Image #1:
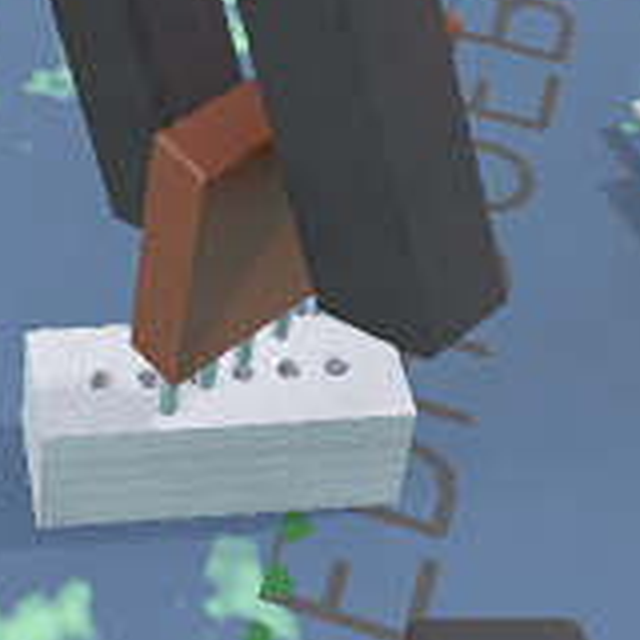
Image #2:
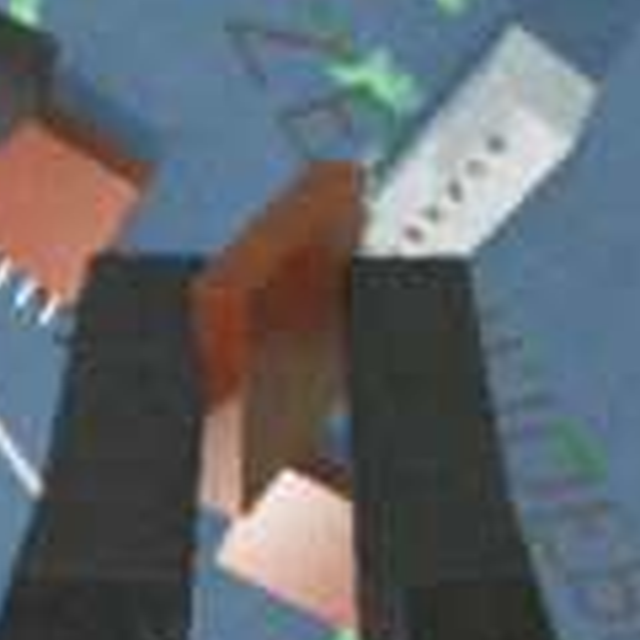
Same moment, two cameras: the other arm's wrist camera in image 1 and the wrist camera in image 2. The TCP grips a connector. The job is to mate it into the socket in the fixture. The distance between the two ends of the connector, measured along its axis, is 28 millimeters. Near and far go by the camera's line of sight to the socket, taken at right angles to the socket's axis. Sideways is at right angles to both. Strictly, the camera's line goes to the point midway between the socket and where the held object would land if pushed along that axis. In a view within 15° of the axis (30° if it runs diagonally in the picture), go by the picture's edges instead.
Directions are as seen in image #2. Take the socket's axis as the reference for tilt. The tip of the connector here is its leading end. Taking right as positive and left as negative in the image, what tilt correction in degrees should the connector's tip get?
-5.3°
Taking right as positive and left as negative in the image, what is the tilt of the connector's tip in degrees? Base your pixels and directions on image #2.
5.3°
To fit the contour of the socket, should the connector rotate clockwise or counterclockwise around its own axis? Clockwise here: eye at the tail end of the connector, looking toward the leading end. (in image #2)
Clockwise
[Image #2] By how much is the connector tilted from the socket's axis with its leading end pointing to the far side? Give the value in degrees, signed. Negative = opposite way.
1.1
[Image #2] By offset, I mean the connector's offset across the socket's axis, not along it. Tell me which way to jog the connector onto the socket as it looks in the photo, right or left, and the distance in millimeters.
Right, 4.4 millimeters
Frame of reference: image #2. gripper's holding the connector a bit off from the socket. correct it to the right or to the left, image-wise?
to the right
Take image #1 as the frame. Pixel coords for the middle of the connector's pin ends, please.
x=261, y=344
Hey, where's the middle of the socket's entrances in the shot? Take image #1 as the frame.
x=218, y=372
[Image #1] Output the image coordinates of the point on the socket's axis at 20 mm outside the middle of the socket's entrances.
x=243, y=178
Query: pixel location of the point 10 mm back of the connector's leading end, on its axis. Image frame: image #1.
x=278, y=256
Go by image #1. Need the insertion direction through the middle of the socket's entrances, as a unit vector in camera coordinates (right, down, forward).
[-0.02, 0.80, 0.60]
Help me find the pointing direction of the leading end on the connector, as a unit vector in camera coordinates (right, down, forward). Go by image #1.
[-0.02, 0.74, 0.67]
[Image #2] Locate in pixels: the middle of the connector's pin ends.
x=370, y=232
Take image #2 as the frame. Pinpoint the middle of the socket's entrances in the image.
x=443, y=203
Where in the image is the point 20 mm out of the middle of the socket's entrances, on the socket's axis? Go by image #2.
x=370, y=332
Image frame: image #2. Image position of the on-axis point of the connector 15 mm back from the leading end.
x=295, y=320
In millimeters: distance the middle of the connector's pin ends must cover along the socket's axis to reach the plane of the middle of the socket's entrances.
7.8 mm
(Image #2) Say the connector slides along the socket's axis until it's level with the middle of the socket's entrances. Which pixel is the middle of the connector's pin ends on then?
x=398, y=187
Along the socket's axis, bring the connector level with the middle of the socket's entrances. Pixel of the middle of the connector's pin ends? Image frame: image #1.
x=250, y=415
